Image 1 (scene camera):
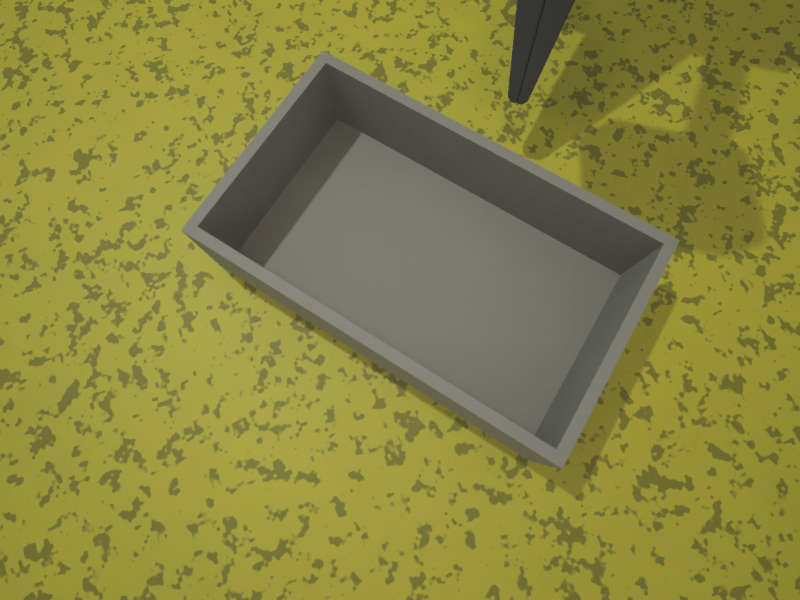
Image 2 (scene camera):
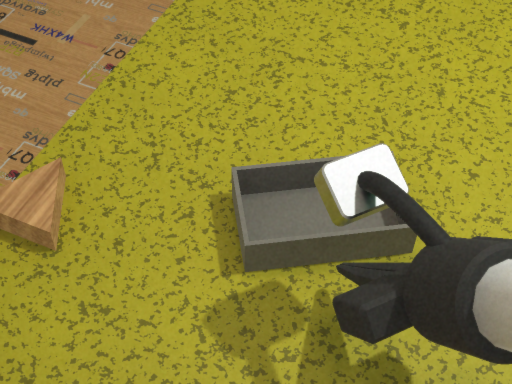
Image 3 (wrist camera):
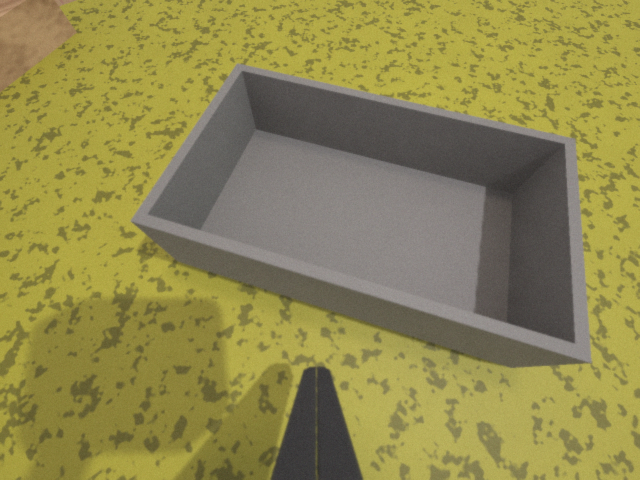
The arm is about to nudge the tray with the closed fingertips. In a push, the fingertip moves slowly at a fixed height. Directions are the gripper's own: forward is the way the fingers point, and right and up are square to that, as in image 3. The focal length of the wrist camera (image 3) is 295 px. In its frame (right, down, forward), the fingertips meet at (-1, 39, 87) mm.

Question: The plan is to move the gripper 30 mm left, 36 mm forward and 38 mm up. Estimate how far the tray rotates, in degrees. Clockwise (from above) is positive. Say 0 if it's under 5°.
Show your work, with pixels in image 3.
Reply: The push goes from (316, 372) to (235, 217).
In image 3, it goes mostly up.
The center of mass is at (361, 210). Projected to the push's height, it's at (367, 190).
The push's line passes left of the center of mass.
Pushing up, left of the center of mass, turns it clockwise.
Answer: 13
